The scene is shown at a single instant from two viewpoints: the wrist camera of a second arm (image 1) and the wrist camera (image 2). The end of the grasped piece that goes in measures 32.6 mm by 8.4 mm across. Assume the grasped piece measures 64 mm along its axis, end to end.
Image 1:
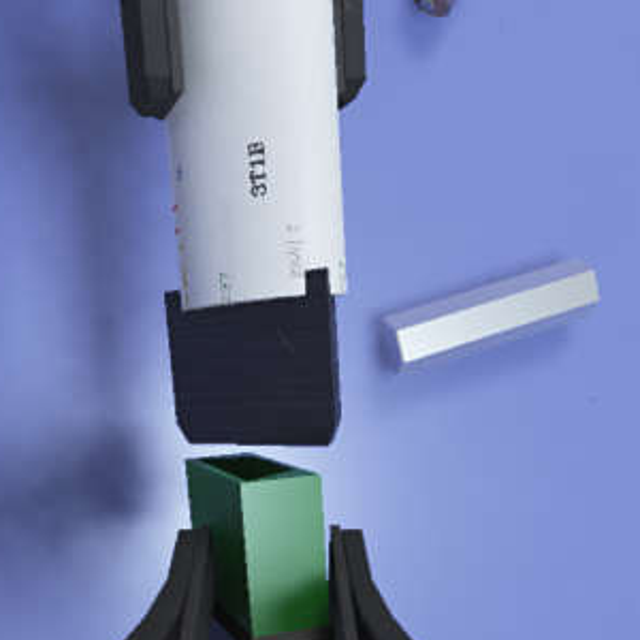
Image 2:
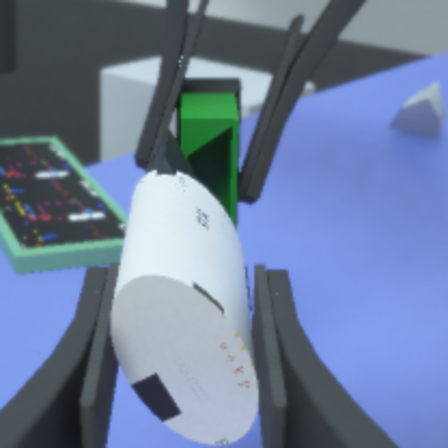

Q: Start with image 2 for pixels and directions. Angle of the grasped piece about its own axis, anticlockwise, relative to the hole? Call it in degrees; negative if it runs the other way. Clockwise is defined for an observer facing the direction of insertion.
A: 29

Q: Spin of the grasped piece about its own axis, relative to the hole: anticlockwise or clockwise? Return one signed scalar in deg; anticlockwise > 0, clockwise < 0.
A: 29

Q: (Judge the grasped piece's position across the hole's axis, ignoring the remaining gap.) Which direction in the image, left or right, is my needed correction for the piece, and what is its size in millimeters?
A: Right, 3.6 mm

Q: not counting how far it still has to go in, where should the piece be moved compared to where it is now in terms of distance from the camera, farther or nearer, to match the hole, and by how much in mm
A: farther, 1.9 mm

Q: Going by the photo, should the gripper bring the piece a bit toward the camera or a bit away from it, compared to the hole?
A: A bit away from the camera, 1.9 mm.
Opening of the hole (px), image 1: (245, 465)
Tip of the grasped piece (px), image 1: (271, 442)
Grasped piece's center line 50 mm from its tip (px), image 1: (244, 71)
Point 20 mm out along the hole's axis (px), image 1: (234, 327)
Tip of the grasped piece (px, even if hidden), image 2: (190, 203)
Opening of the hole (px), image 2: (208, 206)
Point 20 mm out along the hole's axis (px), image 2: (209, 243)
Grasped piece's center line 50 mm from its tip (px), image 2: (187, 317)
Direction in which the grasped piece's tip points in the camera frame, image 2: [-0.01, -0.45, 0.89]
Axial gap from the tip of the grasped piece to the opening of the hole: 0.32 cm
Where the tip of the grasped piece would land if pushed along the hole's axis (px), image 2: (190, 197)
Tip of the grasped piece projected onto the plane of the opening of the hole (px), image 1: (272, 464)
